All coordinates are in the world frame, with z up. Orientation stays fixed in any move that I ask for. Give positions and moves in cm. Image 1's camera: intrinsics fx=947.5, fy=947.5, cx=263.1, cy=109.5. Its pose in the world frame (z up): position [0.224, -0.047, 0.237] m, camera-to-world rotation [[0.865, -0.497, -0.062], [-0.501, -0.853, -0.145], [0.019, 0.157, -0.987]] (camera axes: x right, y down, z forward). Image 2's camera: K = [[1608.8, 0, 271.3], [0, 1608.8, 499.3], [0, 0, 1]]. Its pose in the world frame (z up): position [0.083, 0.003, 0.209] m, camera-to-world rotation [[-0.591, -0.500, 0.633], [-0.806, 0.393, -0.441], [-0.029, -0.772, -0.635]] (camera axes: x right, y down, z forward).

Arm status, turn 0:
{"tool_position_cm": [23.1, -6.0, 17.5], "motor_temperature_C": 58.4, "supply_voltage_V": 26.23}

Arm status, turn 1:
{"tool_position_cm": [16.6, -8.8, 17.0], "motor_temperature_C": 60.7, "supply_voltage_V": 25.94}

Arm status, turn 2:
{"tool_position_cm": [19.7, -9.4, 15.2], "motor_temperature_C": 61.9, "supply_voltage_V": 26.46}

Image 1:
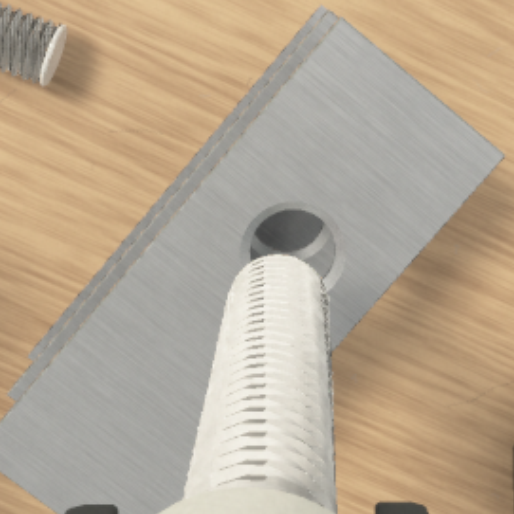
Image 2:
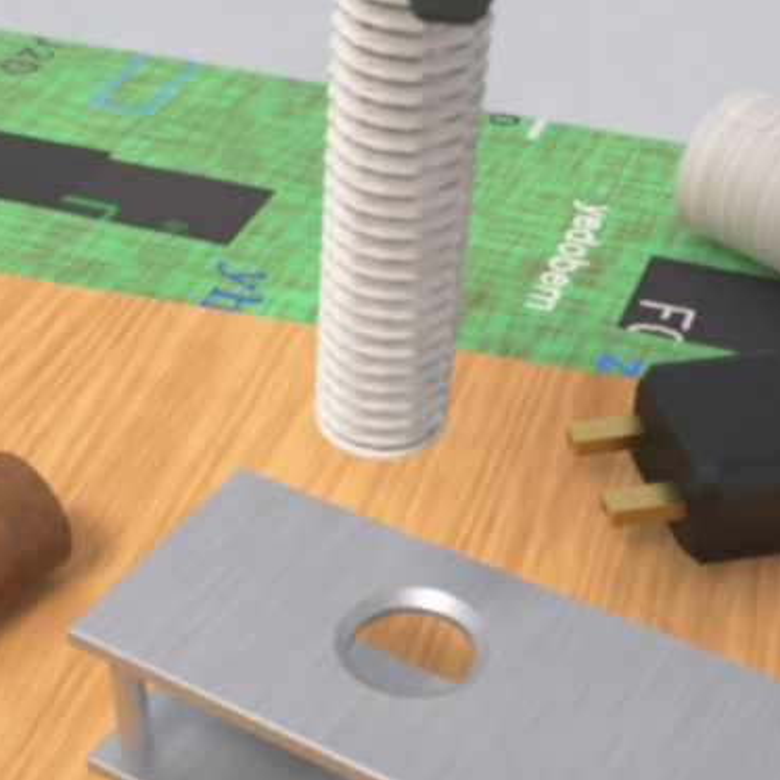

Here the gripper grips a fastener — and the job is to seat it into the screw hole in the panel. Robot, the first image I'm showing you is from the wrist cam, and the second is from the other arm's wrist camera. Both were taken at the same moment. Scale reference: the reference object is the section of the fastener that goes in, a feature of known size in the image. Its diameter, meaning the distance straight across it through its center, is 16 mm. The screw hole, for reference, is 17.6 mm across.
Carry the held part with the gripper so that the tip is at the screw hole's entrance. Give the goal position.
[19.8, -10.1, 11.0]

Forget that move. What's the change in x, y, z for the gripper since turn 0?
[-3.4, -3.4, -2.3]

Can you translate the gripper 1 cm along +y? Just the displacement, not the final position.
[0.0, 1.0, 0.0]
